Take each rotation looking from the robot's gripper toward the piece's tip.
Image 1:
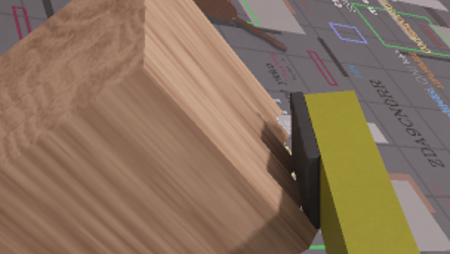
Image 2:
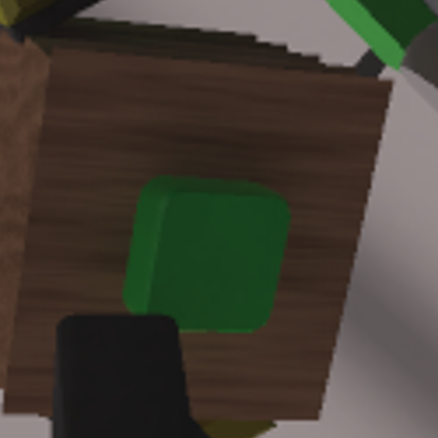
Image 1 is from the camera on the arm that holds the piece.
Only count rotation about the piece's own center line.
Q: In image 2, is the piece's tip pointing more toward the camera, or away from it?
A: Toward
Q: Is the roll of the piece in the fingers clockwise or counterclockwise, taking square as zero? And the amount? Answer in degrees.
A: Counterclockwise, 32°
